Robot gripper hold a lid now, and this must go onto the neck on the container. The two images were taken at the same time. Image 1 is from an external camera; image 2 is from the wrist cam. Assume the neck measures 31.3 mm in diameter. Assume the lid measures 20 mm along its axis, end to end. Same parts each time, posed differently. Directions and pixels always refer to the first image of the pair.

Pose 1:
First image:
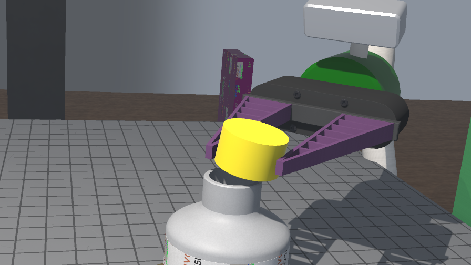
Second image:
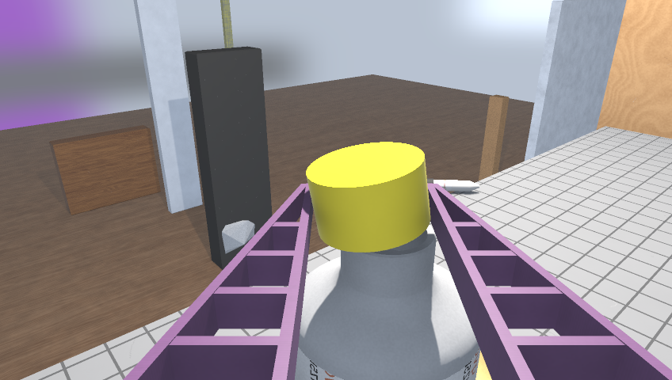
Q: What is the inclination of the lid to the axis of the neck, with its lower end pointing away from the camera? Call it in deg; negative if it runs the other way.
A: 4
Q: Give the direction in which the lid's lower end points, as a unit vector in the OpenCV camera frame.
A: [-0.23, 0.91, 0.33]

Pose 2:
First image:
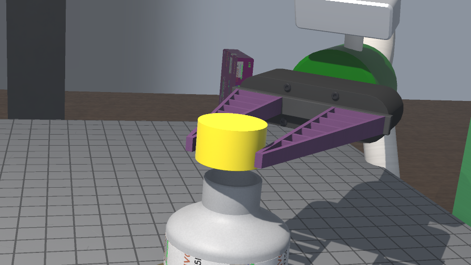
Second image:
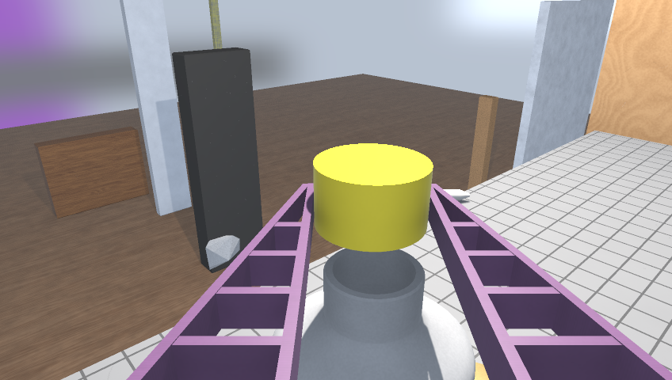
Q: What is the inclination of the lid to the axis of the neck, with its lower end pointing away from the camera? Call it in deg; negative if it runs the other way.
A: 0
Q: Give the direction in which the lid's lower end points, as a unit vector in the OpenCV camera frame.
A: [-0.08, 0.96, 0.26]

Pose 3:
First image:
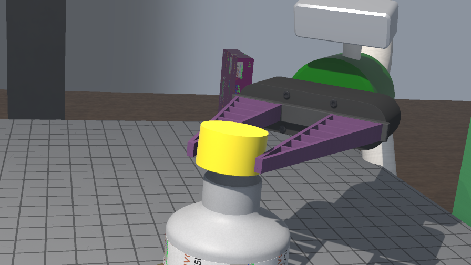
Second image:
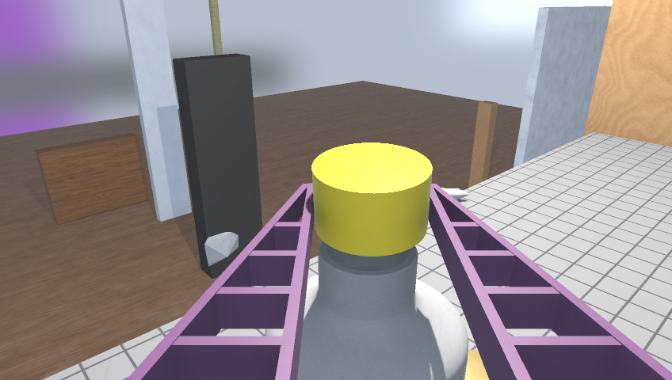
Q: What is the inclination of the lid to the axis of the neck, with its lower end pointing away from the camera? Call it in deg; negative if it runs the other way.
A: -4
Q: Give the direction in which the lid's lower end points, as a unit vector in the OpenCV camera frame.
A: [-0.14, 0.97, 0.20]
